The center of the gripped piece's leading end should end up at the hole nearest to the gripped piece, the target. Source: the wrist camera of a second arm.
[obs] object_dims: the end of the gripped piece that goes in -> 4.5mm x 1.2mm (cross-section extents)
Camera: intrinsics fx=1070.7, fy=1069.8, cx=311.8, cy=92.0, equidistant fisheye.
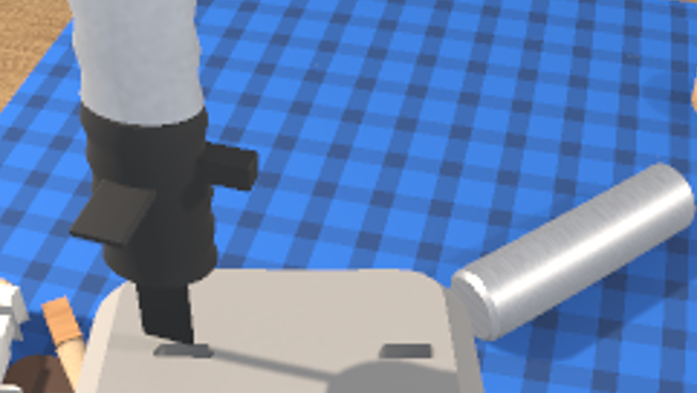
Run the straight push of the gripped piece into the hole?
No. Tilt the gripped piece's tail end 10° away from the camera, pivoting on its tip. Twist it 16° counterclockwise, as seen from its tail end. Move the gripped piece 1.0 mm right and 0.8 mm towards the camera. Then slide it straight in.
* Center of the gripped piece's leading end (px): (170, 335)
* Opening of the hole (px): (184, 350)
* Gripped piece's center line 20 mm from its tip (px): (146, 144)
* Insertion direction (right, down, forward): [0.00, 0.90, 0.45]
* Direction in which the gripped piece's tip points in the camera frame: [0.00, 0.81, 0.59]
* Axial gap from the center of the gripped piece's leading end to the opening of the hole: 1.1 mm
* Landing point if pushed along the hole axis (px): (171, 345)
